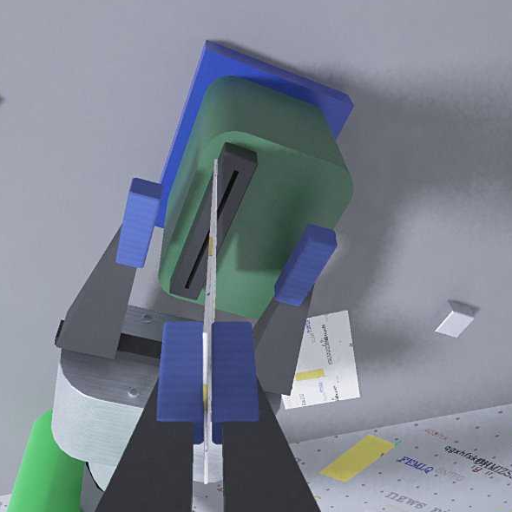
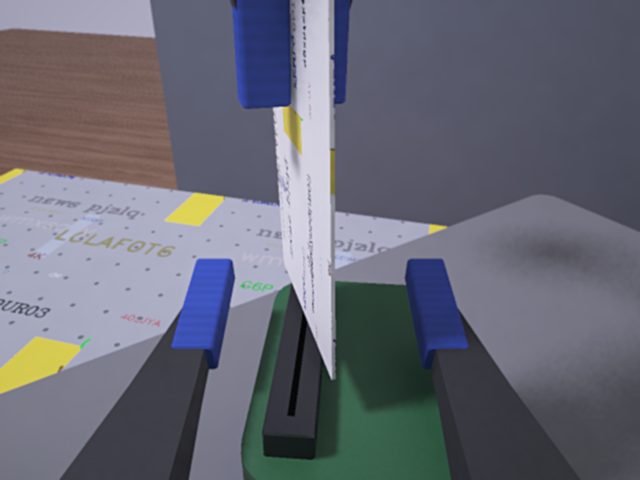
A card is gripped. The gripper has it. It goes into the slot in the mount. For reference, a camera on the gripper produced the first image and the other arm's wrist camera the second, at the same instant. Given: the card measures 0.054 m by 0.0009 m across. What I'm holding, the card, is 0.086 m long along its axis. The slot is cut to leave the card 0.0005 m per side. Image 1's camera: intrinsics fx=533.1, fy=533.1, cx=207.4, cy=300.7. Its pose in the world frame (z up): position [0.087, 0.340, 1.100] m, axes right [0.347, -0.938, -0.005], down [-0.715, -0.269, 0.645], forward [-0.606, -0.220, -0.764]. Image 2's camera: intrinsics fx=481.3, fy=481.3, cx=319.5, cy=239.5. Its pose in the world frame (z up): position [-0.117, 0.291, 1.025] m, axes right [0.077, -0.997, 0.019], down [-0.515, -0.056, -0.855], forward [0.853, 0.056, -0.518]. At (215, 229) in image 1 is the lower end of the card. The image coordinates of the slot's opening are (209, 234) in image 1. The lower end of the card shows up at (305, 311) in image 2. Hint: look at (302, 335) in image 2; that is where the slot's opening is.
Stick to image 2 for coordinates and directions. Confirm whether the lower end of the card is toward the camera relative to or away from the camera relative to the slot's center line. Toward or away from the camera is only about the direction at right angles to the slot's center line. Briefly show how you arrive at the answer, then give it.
Image 2: tip at (305, 311), slot at (302, 335)
Image 1: tip at (215, 229), slot at (209, 234)
Let g be the gap along the axis, d the offset away from image 2's camera, and s the offset to the right in image 2
s ≈ 0.9 mm
In image 2 it looks 6.5 mm out along the axis: 0.74 g + 0.67 d = 6.5
In image 1 it looks -1.7 mm out along the axis: 0.55 g - 0.81 d + 0.21 s = -1.7
Solving: g = 4.1 mm, d = 5.1 mm
=> Away
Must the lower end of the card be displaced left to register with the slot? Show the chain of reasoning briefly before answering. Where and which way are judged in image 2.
Tip at (305, 311), slot at (302, 335)
Gap along the axis ≈ 4.2 mm
Pushed straight in, it lands at (305, 323)
Its miss has a component of 3.0 px right
Scale that way ≈ 3.51 px/mm
Offset = 3.0 / 3.51 = 0.9 mm
=> Yes
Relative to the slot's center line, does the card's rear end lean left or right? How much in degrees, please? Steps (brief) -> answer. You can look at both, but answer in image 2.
Tip at (305, 311)
50 mm back along its center line: (298, 142)
If it were straight, that would be at (306, 143)
The difference has a component of 8.1 px left
At about 4.31 px/mm, that's 8.1 / 4.31 = 1.9 mm
Its rear end leans asin(1.9 / 50) = 2° that way, so its tip points right
=> Left, 2°
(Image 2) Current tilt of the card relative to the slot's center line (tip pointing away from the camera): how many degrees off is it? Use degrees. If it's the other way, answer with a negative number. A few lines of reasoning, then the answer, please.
If it were straight, the card would be seen about 50° from end-on
It's seen about 51° from end-on
Its rear end leans 51 - 50 = 1° away from the camera, so its tip points toward the camera
=> -1
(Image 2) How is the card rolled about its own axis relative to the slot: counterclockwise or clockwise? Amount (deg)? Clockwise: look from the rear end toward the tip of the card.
Counterclockwise, 20°
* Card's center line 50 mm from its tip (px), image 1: (210, 319)
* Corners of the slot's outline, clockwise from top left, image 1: (233, 171), (238, 172), (189, 288), (184, 286)
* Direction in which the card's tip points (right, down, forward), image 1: [0.04, -0.62, 0.78]
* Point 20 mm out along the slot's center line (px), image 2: (302, 277)
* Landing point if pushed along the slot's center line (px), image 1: (215, 223)
